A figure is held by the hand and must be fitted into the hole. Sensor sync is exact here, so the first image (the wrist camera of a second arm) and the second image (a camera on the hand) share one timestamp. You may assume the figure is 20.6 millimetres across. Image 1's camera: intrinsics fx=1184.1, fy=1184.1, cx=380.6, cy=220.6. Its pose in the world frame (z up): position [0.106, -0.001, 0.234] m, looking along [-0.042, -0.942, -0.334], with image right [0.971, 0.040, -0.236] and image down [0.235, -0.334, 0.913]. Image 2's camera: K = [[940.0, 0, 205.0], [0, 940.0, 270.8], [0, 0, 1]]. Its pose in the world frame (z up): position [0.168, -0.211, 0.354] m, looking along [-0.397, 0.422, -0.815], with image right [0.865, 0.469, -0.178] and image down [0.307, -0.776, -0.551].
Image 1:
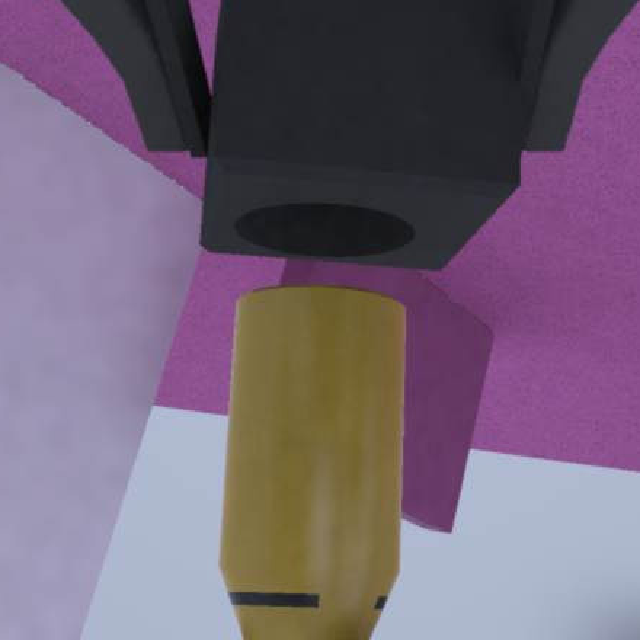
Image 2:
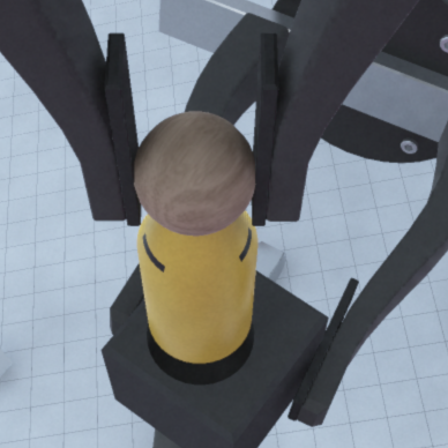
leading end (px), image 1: (321, 304)
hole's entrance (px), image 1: (324, 231)
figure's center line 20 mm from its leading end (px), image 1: (313, 472)
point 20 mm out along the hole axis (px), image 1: (317, 392)
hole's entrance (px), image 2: (200, 334)
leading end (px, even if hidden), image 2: (199, 315)
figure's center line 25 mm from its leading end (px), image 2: (197, 257)
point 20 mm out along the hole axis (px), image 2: (199, 292)
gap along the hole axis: 9.2 mm
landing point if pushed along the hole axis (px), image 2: (200, 334)
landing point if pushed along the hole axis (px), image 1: (324, 231)
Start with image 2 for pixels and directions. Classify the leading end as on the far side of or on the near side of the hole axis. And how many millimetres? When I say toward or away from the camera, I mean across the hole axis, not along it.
0.0 mm
